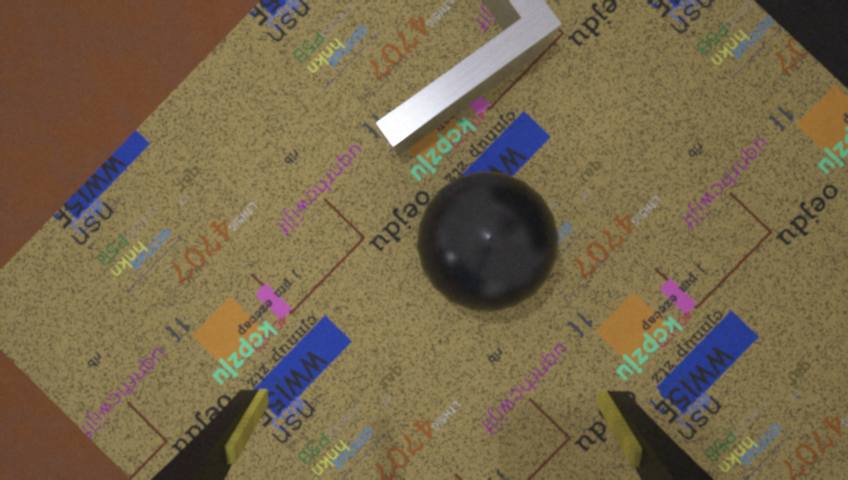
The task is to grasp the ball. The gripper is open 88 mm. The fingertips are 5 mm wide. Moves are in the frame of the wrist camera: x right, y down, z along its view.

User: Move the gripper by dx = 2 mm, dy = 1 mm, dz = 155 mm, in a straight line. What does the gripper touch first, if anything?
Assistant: Nothing

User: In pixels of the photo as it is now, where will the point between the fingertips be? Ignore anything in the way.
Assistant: [432, 316]
